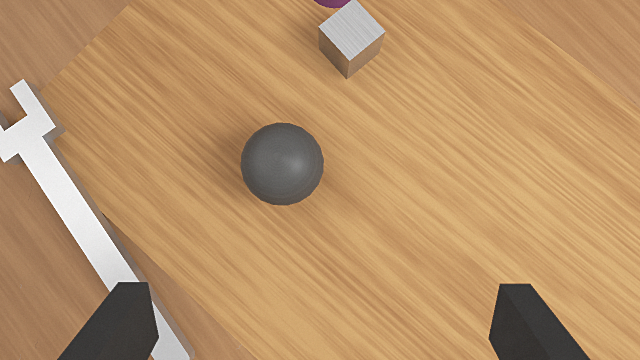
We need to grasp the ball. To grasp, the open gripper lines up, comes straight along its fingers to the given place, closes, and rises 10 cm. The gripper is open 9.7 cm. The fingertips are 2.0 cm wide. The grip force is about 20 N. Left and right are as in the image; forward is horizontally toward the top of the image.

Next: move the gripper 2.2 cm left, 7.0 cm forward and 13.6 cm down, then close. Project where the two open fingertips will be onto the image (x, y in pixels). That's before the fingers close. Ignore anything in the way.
[216, 159] and [362, 159]

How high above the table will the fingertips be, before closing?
1.9 cm

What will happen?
It's held firmly, and lifts cleanly.

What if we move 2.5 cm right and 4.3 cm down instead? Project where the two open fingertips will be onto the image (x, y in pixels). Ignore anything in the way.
[264, 286] and [507, 287]

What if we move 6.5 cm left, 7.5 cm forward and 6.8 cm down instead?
[93, 122] and [290, 121]

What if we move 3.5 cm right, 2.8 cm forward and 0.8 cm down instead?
[282, 211] and [586, 211]
